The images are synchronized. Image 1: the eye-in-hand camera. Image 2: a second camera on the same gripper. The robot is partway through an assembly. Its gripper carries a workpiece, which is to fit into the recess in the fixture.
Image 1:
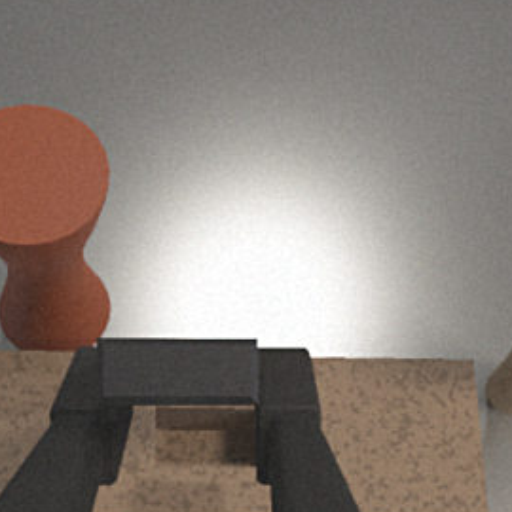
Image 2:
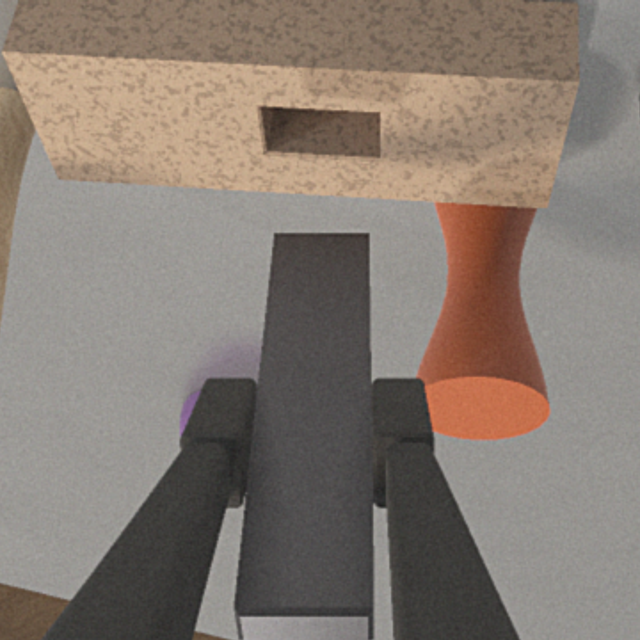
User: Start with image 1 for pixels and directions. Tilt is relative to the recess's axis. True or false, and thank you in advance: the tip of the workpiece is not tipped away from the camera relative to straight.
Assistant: False
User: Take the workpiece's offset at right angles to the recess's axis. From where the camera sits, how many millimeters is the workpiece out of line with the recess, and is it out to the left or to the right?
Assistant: 3.0 mm, to the left
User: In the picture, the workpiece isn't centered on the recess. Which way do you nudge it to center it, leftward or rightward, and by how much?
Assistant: Rightward, 3.0 mm
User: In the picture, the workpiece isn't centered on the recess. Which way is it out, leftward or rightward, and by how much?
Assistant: Leftward, 3.0 mm
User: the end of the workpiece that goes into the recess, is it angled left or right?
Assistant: right
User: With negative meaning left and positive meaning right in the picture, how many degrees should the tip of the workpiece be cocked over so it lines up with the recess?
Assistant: -2°
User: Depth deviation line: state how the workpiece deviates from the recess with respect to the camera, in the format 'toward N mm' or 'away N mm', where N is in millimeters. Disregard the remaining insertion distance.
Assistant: away 0.9 mm
